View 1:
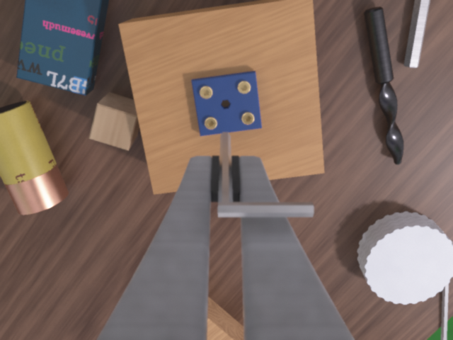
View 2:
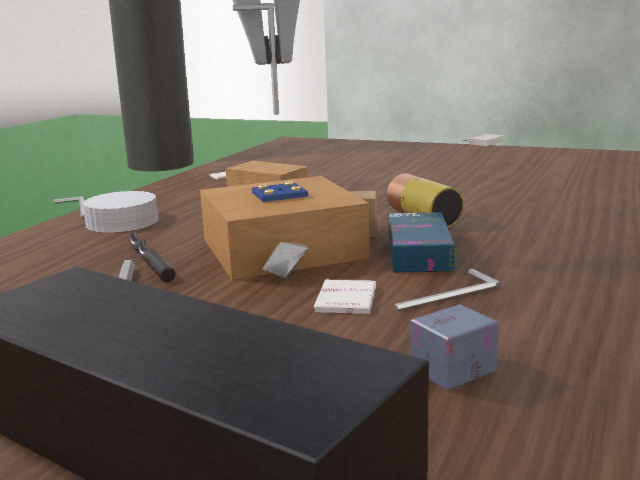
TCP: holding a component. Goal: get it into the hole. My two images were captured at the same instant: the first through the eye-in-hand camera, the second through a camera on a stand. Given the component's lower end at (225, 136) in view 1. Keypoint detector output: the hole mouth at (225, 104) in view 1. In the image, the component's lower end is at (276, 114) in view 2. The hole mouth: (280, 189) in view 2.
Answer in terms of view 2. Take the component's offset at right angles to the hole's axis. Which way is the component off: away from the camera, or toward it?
away
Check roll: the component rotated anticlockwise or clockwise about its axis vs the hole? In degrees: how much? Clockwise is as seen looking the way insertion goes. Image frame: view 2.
Can't tell exactly from this view: probably between 28 deg clockwise and 1 deg anticlockwise. A closer look or another angle would help.
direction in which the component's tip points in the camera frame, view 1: [0.00, -0.36, 0.93]
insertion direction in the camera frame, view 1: [0.00, -0.36, 0.93]
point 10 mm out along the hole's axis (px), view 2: (279, 171)
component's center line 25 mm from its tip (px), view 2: (273, 68)
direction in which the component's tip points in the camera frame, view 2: [0.04, 0.95, 0.31]
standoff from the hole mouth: 0.0425 m
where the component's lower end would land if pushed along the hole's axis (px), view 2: (280, 188)
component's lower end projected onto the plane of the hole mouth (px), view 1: (225, 106)
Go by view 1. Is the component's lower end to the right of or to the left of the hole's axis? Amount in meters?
0.0000 m
